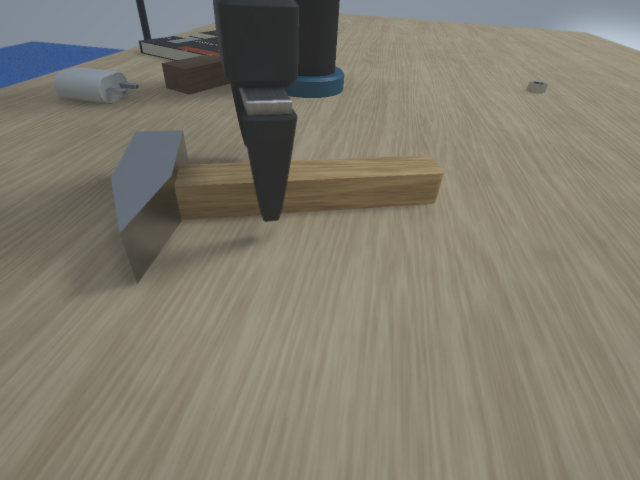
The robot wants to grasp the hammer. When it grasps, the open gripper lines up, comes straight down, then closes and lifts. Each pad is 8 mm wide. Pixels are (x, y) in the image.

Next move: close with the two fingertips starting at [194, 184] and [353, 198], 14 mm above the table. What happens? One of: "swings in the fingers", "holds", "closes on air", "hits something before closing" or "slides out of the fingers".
hits something before closing
